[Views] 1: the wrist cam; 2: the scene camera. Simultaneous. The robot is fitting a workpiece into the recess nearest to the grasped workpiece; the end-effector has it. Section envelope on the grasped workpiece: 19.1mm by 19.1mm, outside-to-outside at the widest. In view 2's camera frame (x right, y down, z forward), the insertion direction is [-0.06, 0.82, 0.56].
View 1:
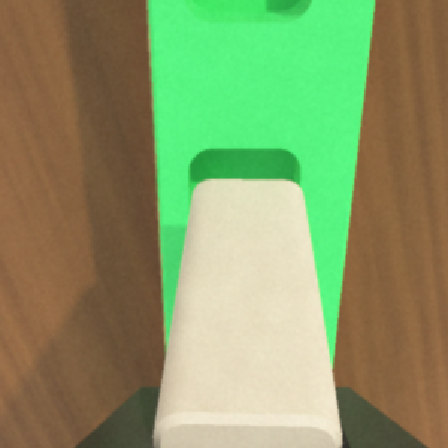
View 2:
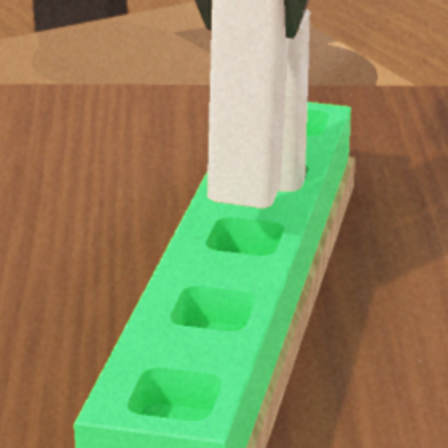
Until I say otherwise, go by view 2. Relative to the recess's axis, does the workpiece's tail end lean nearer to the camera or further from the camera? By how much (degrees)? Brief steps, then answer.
Tip at [244, 191]
50 mm back along its center line: [251, 28]
If it were straight, that would be at [245, 28]
The difference has a component of 0.3 px nearer to the camera
At about 1.35 px/mm, that's 0.3 / 1.35 = 0.2 mm
Its tail end leans asin(0.2 / 50) = 0° that way
=> 0°
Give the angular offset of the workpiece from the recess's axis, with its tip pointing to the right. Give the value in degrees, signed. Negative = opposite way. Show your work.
Tip at [244, 191]
50 mm back along its center line: [251, 28]
If it were straight, that would be at [245, 28]
The difference has a component of 6.1 px to the right
At about 3.65 px/mm, that's 6.1 / 3.65 = 1.7 mm
Its tail end leans asin(1.7 / 50) = 2° that way, so its tip points to the left
=> -2
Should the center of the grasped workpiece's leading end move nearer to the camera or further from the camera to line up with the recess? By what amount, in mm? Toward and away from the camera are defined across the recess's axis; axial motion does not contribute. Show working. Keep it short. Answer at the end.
View 2: tip at [244, 191], recess at [245, 236]
View 1: tip at [246, 231], recess at [243, 204]
Let g be the gap along the axis, d the offset away from view 2's camera, and s the offset to the right in view 2
s ≈ -0.3 mm
In view 2 it looks 12.9 mm out along the axis: 0.88 g + 0.48 d = 12.9
In view 1 it looks 4.6 mm out along the axis: 0.37 g + 0.92 d + 0.11 s = 4.6
Solving: g = 15.3 mm, d = -1.1 mm
=> 1.1 mm further
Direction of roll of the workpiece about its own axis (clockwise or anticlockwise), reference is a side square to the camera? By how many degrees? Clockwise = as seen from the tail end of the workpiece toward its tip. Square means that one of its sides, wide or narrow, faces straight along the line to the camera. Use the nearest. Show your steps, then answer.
Across its tip, its midline runs from [215, 187] to [273, 196]
Square to the camera, that would run from [214, 190] to [274, 193]
So it's rolled about 11° clockwise
=> 11° clockwise
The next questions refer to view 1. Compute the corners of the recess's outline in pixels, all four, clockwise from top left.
[187, 148], [302, 148], [295, 254], [190, 254]
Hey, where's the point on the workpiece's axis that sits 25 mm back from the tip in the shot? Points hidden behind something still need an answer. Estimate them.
[246, 301]
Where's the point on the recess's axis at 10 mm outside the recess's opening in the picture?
[245, 225]
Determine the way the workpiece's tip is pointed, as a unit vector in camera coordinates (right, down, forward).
[0.03, -0.61, 0.79]
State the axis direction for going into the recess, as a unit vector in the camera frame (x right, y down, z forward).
[0.00, -0.61, 0.79]
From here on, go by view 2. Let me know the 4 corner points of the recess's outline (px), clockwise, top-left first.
[218, 215], [287, 223], [273, 257], [202, 249]
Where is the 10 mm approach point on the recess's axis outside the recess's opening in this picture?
[245, 206]
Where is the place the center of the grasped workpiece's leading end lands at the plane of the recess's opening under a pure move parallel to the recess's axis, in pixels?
[244, 237]
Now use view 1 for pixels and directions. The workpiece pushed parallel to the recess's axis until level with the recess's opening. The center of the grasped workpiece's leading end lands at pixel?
[244, 198]
